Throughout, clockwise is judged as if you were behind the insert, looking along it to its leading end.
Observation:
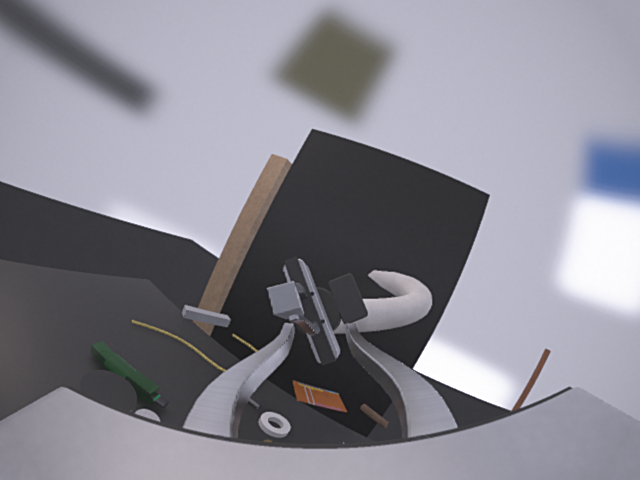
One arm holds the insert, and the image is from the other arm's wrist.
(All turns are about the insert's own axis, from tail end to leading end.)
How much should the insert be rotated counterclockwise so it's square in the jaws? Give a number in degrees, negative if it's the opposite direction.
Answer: -4.5
